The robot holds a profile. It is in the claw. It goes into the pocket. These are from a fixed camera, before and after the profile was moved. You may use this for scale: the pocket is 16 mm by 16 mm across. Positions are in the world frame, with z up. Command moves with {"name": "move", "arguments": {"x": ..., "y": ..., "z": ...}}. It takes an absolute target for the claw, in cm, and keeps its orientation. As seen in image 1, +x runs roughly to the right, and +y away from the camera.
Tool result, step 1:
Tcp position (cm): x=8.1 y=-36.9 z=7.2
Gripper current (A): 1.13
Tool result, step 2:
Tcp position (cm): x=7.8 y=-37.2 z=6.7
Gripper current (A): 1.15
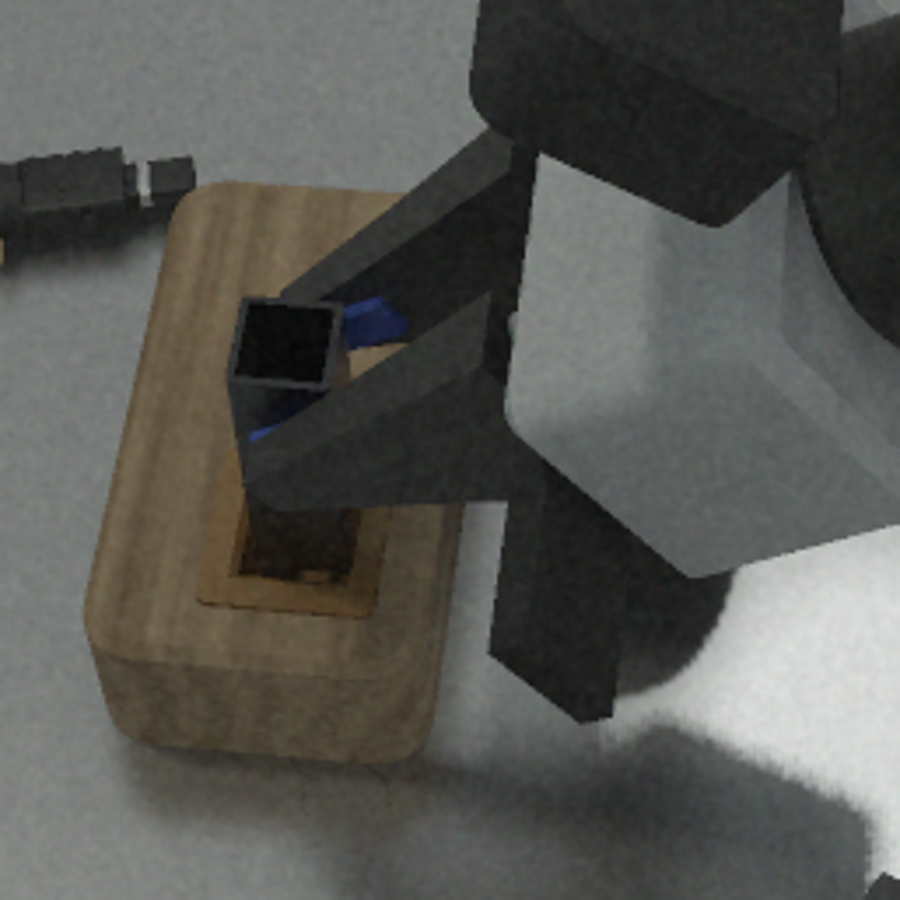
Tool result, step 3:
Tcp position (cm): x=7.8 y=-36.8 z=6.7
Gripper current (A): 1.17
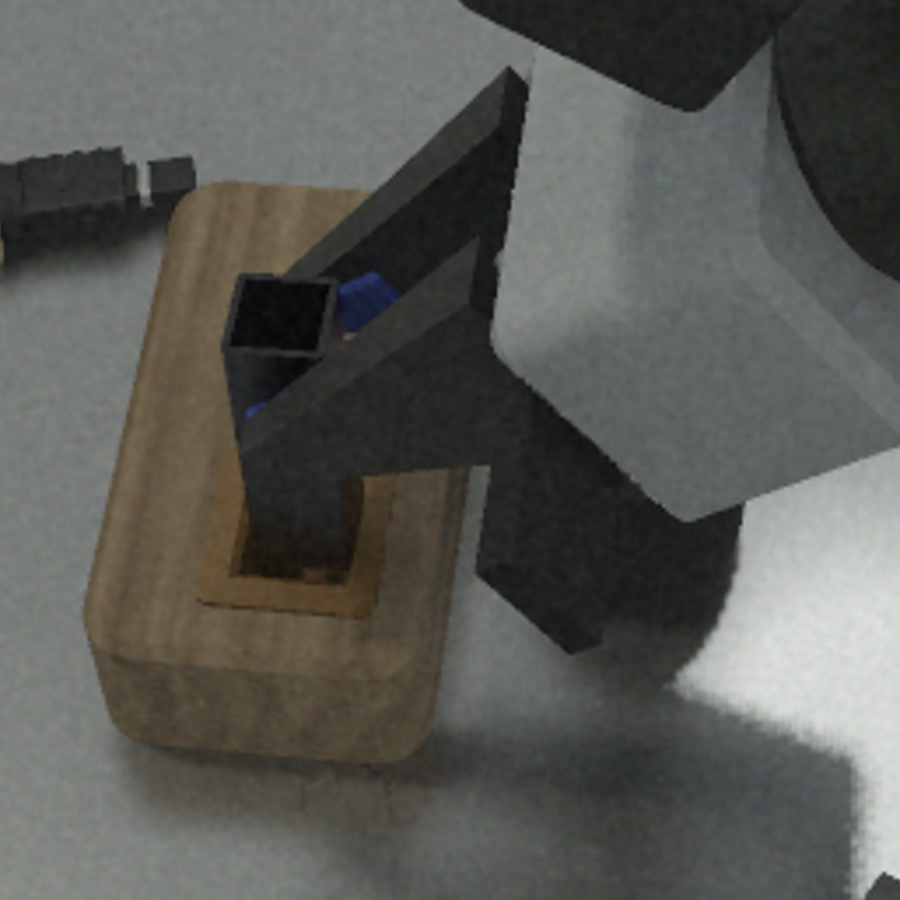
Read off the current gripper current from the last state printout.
1.17 A
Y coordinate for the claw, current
-36.8 cm
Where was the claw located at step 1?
x=8.1 y=-36.9 z=7.2
